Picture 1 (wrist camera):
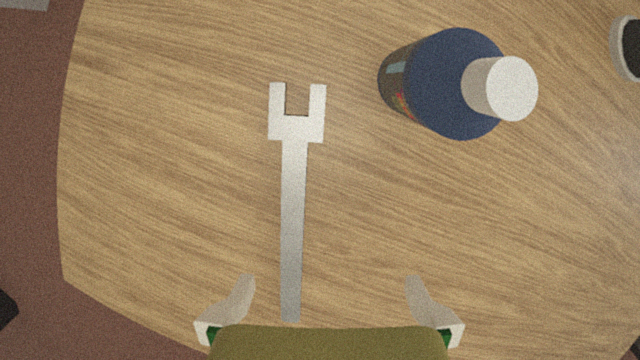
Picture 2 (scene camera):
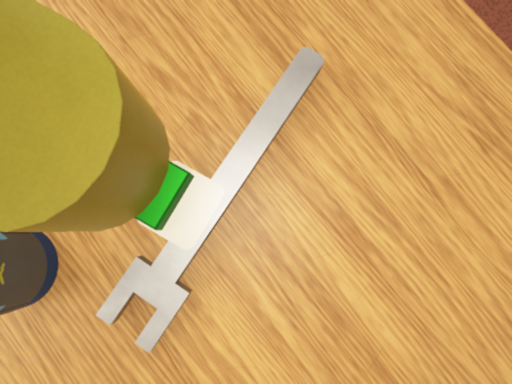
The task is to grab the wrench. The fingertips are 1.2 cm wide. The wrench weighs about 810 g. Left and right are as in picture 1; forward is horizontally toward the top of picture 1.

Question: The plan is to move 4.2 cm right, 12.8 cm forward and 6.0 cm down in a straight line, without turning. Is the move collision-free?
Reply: No.
